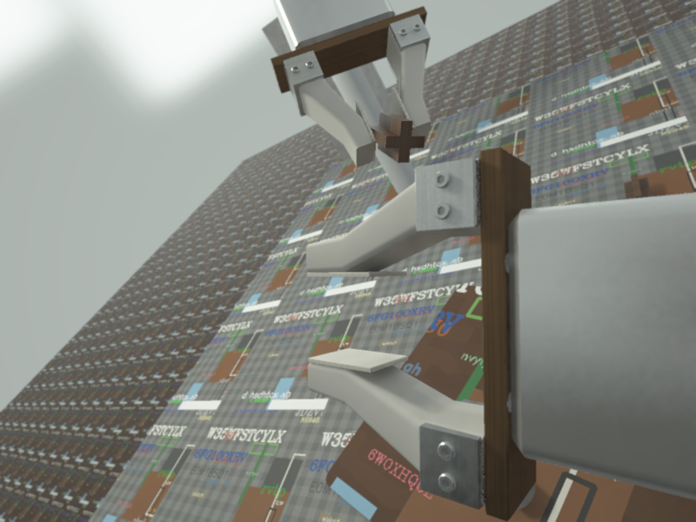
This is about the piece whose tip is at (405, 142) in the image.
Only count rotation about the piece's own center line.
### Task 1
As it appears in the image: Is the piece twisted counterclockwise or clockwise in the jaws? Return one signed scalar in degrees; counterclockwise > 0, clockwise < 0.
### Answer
-19
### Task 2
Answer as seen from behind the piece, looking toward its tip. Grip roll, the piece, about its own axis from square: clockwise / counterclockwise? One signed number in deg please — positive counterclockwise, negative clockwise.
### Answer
19
